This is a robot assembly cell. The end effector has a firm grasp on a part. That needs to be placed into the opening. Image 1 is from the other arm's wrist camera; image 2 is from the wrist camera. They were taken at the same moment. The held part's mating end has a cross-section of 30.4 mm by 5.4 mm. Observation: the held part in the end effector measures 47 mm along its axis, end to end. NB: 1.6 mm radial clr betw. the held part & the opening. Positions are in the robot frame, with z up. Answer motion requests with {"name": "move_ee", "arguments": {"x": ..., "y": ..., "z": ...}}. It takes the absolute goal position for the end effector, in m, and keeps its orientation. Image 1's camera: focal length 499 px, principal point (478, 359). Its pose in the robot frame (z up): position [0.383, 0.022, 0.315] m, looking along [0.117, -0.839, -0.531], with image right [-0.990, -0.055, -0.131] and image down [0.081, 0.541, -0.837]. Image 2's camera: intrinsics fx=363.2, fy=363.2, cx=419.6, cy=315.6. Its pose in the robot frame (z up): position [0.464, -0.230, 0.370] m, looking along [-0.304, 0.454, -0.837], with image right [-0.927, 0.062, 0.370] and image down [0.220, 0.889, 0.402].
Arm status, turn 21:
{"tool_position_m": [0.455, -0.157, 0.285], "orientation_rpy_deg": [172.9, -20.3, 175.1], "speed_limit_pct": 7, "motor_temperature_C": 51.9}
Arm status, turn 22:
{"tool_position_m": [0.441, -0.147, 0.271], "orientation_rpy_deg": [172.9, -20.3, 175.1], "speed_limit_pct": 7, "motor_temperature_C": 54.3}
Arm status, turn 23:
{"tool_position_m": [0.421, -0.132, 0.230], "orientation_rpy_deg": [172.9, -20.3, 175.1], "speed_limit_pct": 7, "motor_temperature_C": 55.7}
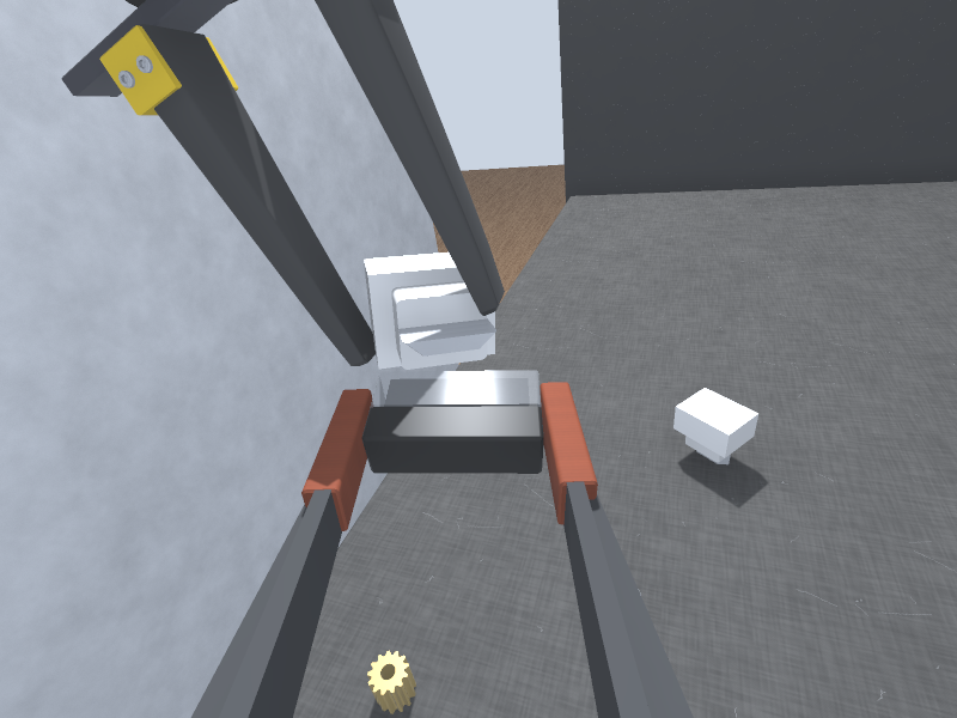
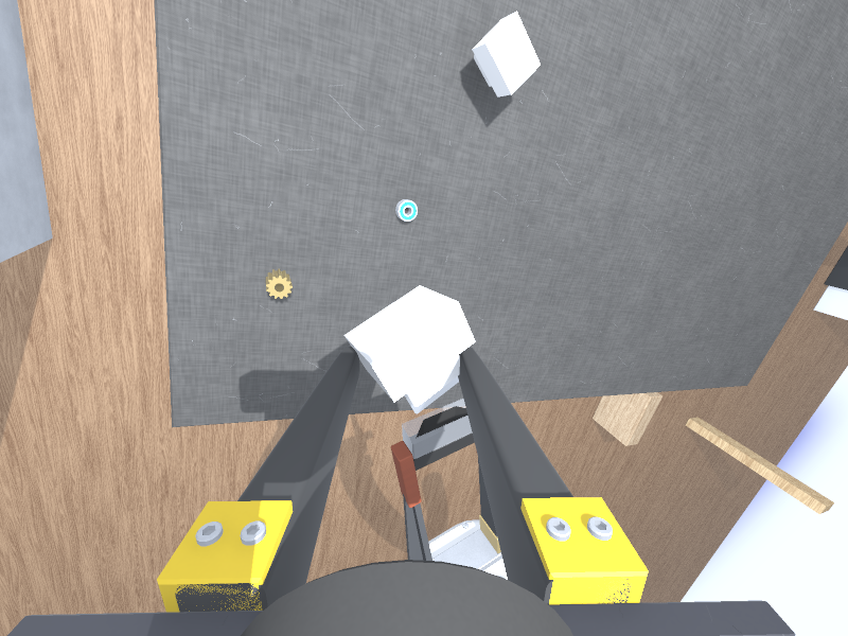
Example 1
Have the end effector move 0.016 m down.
{"name": "move_ee", "arguments": {"x": 0.421, "y": -0.132, "z": 0.214}}
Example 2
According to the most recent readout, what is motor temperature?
55.7 C
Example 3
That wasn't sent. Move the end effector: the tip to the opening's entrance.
{"name": "move_ee", "arguments": {"x": 0.417, "y": -0.112, "z": 0.227}}
